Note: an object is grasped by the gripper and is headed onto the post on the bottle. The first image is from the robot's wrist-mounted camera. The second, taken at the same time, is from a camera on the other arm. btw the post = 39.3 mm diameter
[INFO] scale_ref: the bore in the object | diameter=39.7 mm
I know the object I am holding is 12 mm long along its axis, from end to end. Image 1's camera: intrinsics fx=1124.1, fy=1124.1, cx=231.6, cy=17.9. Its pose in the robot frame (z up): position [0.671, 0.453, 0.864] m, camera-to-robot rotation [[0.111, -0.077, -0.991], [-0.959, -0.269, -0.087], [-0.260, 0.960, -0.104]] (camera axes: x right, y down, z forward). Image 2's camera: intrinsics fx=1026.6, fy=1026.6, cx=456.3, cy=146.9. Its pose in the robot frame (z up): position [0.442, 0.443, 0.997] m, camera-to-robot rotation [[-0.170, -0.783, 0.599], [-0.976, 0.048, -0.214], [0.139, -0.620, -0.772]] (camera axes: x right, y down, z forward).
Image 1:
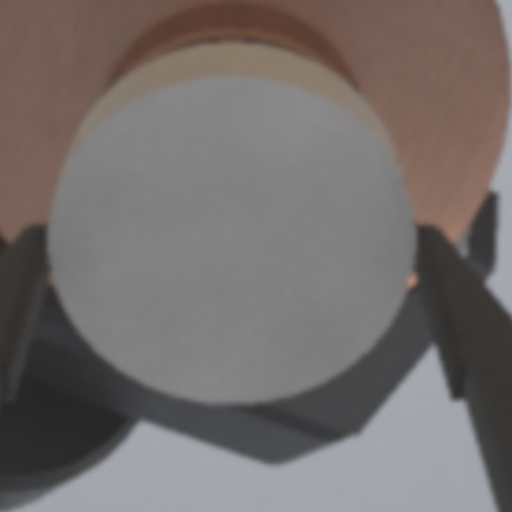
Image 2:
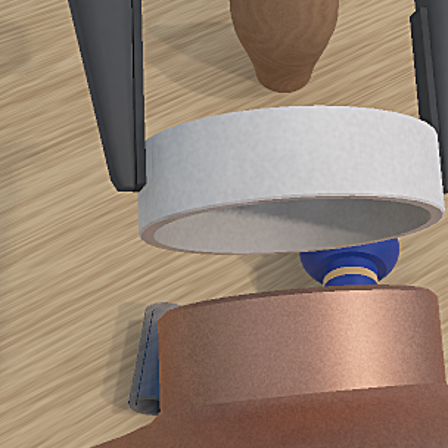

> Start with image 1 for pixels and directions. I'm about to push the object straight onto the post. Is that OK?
Yes. It's lined up and straight, so slide it straight on.
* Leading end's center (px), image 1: (232, 202)
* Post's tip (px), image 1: (232, 164)
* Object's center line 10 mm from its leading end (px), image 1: (232, 240)
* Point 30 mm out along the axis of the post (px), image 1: (232, 279)
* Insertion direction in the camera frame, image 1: [0.00, -0.31, 0.95]
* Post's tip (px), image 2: (300, 305)
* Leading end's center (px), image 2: (295, 228)
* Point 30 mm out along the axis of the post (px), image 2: (287, 104)
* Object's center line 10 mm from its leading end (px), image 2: (291, 162)
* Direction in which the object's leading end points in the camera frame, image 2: [0.10, 0.96, -0.25]
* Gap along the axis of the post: 11.1 mm
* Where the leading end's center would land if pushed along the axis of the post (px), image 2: (300, 305)
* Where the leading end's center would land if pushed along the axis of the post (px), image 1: (232, 164)
